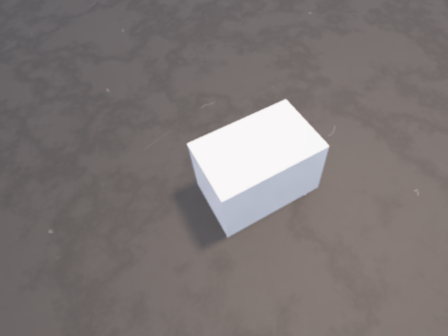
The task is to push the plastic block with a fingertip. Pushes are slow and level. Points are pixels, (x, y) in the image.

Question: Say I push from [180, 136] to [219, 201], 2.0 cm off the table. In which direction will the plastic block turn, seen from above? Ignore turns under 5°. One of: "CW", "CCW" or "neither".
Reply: CCW

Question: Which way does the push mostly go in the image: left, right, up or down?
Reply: down
